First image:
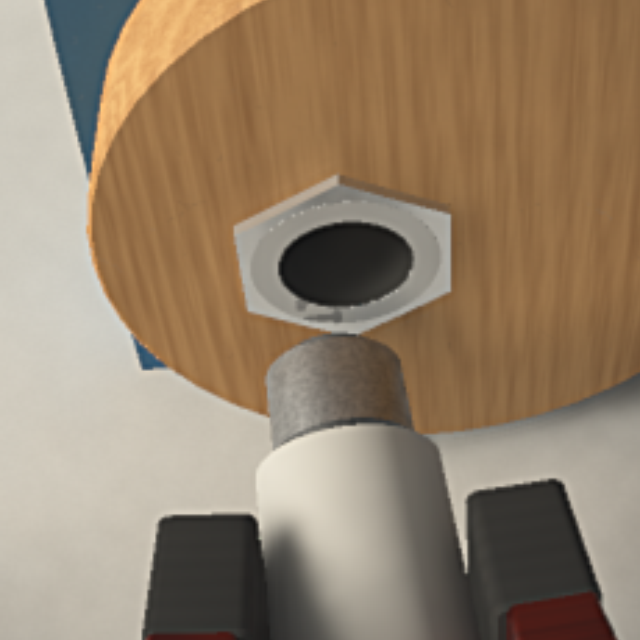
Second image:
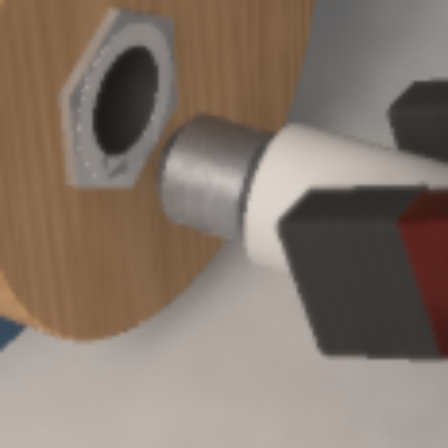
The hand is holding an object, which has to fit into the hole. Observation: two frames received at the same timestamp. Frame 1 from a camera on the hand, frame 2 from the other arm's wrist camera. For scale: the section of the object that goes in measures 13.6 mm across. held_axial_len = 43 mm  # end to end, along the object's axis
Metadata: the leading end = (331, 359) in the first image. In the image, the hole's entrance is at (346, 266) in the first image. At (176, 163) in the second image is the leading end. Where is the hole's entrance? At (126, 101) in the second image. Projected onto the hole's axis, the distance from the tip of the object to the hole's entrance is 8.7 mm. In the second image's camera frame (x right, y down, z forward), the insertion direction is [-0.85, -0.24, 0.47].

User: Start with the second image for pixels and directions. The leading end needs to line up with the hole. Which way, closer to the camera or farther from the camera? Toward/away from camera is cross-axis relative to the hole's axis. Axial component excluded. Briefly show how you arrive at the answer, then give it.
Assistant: The second image: leading end at (176, 163), hole at (126, 101)
The first image: leading end at (331, 359), hole at (346, 266)
Let g be the gap along the axis, d the offset away from the second image's camera, and s the offset downward in the second image
s ≈ 5.4 mm
In the second image it looks 8.0 mm out along the axis: 0.86 g + 0.51 d - 0.01 s = 8.0
In the first image it looks -2.4 mm across the axis (right is positive): 0.79 d - 0.62 s = -2.4
Solving: g = 8.7 mm, d = 1.2 mm
So: Closer

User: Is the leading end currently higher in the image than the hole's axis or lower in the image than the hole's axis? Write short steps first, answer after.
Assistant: Leading end at (176, 163), hole at (126, 101)
Gap along the axis ≈ 8.7 mm
Pushed straight in, it lands at (117, 144)
Its miss has a component of 44.1 px down in the image
Scale that way ≈ 8.13 px/mm
Offset = 44.1 / 8.13 = 5.4 mm
So: Lower
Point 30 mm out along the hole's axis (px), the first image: (370, 508)
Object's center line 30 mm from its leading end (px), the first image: (371, 617)
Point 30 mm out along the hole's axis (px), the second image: (341, 167)
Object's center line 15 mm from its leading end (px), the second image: (287, 196)
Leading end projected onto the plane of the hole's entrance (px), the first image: (326, 297)
